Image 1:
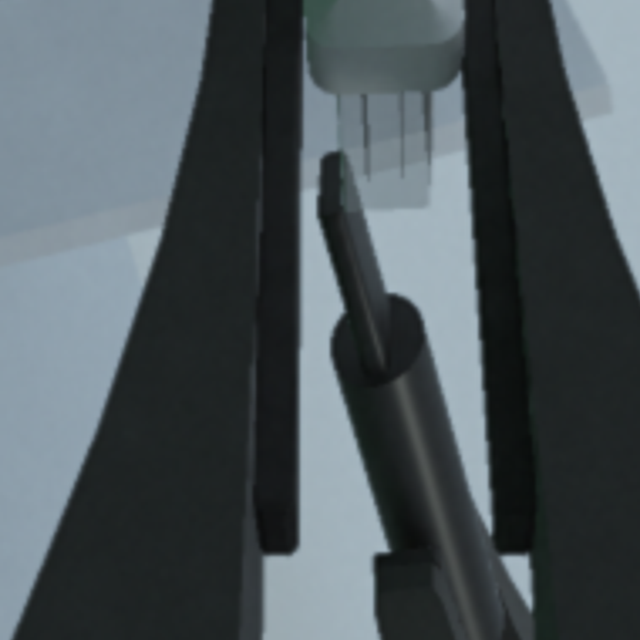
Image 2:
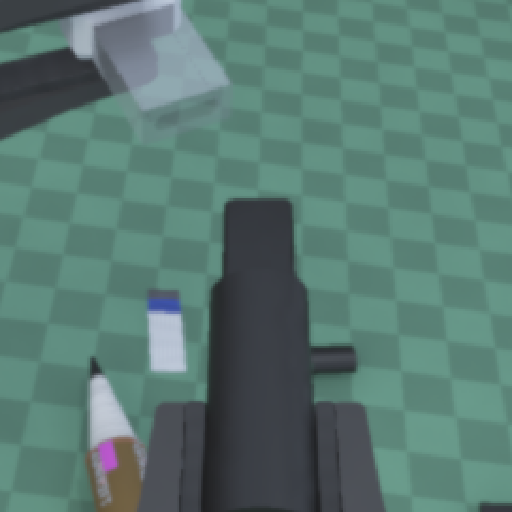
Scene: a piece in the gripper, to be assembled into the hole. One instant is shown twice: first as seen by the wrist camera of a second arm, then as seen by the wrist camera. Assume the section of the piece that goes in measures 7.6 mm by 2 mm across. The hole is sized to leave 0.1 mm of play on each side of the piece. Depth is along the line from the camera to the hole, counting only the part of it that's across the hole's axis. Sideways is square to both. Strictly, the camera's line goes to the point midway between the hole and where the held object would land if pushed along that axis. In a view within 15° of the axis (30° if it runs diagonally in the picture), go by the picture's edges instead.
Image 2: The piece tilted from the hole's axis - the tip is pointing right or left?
Right
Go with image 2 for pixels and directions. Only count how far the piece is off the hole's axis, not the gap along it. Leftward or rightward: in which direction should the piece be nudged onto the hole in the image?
Leftward
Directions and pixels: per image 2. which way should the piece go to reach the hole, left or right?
left
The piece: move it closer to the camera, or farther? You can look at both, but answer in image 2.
Closer
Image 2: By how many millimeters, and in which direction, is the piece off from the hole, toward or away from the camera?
4.3 mm away from the camera
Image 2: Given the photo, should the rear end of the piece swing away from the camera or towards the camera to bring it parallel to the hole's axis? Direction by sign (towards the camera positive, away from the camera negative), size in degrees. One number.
-22
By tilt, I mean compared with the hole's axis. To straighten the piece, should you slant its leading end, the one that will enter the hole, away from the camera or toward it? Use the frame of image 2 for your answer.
toward
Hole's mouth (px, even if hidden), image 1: [381, 129]
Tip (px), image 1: [331, 181]
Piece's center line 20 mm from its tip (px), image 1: [394, 400]
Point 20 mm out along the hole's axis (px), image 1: [384, 264]
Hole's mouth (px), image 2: [187, 114]
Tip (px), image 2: [258, 205]
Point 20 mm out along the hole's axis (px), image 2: [268, 244]
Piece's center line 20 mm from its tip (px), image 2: [259, 336]
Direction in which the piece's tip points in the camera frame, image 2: [0.03, -0.68, 0.73]
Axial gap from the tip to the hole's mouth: 12.5 mm
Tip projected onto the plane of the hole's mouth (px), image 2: [209, 128]
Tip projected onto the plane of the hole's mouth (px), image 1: [326, 92]
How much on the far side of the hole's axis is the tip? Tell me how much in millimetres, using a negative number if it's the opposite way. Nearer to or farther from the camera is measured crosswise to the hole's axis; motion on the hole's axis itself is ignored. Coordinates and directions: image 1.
2.8
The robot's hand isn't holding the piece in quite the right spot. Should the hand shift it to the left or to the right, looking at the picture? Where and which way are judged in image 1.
It should shift it to the right.
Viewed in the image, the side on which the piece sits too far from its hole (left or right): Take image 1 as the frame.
Left
